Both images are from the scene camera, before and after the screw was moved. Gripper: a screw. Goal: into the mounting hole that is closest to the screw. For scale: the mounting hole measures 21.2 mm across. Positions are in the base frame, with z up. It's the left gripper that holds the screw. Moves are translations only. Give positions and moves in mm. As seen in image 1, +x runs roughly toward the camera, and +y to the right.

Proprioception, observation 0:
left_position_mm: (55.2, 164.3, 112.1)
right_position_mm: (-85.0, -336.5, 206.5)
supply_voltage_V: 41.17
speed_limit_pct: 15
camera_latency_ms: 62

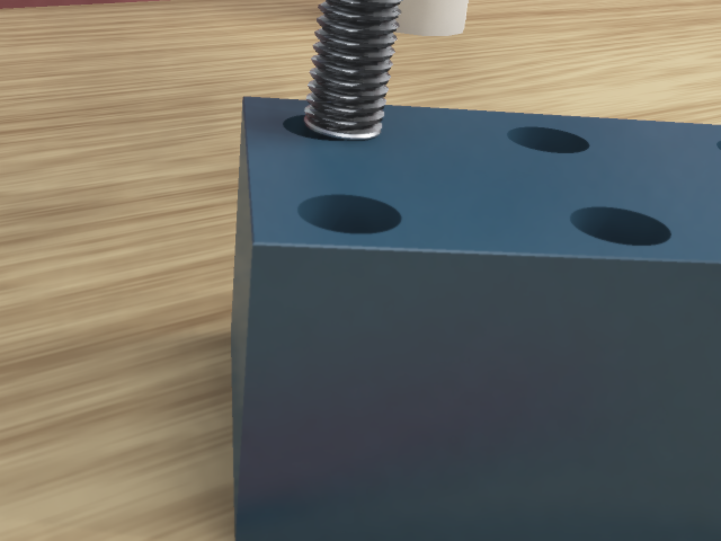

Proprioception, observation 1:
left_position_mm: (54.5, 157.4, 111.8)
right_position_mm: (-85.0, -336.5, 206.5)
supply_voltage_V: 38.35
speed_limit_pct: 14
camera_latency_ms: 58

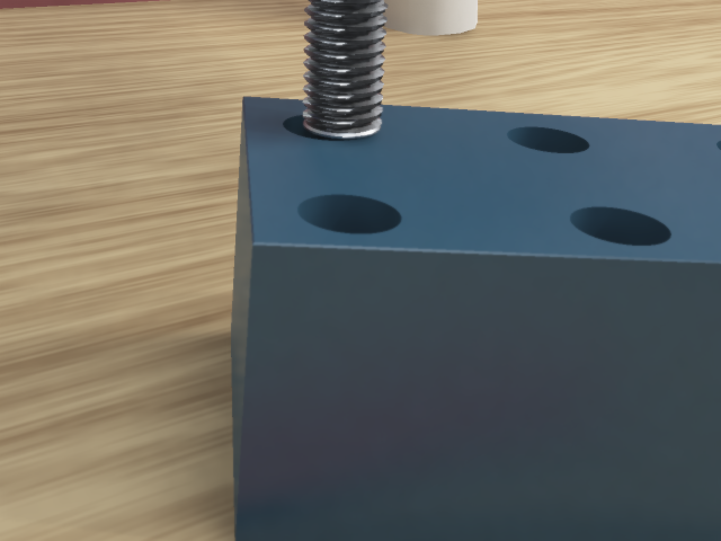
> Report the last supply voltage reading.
38.35 V
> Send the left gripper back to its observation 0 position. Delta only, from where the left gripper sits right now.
(0.7, 6.9, 0.3)
